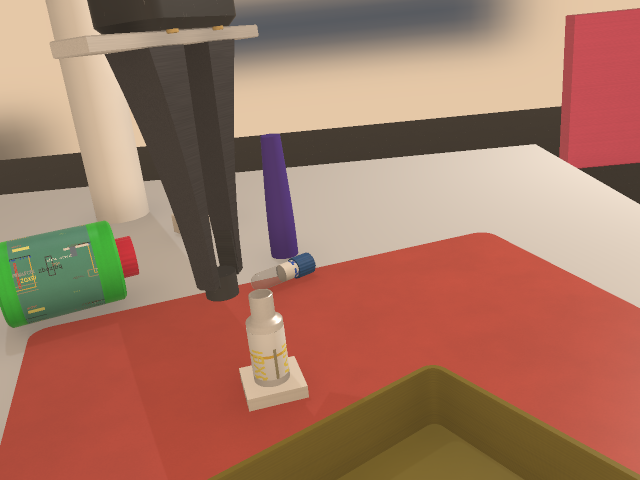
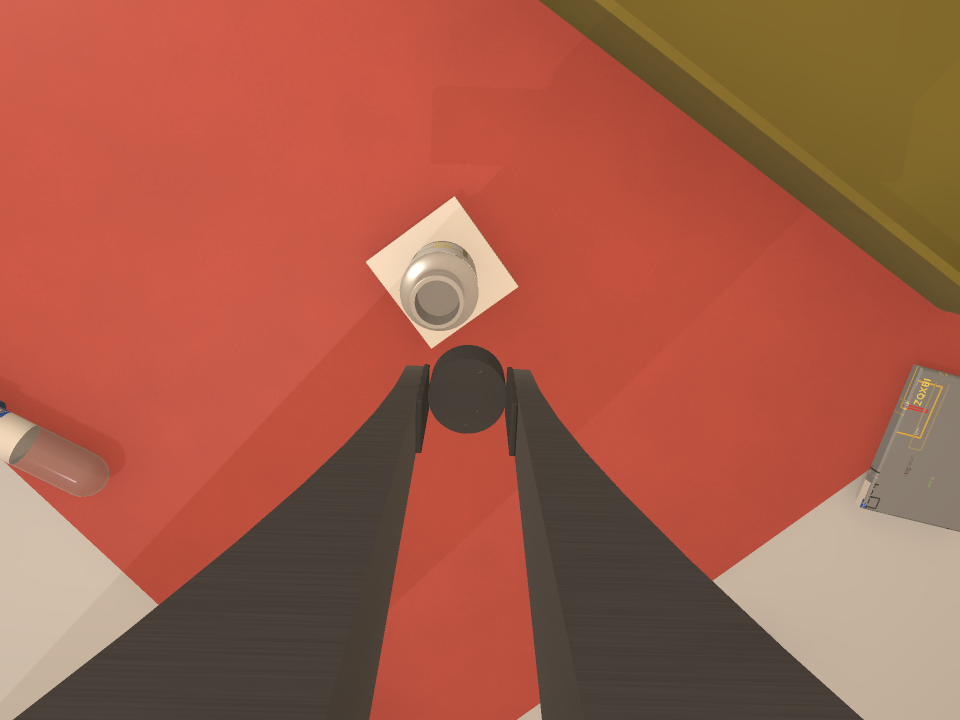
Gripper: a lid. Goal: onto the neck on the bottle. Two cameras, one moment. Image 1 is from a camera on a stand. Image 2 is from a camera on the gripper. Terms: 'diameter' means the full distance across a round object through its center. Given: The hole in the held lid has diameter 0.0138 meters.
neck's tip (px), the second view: (437, 302)
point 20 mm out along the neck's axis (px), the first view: (254, 256)
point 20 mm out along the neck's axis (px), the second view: (433, 320)
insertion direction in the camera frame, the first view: [0.09, 0.93, 0.35]
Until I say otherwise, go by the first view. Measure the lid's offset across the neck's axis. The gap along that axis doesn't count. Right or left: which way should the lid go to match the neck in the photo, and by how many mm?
Right, 18.2 mm
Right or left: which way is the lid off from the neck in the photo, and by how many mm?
Left, 18.2 mm
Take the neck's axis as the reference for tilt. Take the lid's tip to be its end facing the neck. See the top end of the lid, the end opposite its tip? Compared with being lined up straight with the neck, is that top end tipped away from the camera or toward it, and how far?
Away from the camera, 2 degrees.
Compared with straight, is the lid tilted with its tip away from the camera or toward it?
It's tilted with its tip toward the camera.
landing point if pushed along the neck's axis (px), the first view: (223, 297)
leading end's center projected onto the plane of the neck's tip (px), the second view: (468, 378)
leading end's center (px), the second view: (468, 380)
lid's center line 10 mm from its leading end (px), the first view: (219, 276)
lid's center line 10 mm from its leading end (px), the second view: (467, 393)
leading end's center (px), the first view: (222, 294)
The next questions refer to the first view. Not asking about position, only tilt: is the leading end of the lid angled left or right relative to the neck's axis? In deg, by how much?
0 degrees
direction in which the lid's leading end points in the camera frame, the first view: [0.10, 0.94, 0.32]
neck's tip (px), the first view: (260, 293)
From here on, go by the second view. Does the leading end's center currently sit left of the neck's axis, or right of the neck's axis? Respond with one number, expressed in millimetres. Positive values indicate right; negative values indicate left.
6.7
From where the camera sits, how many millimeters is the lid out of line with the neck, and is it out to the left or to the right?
6.7 mm, to the right
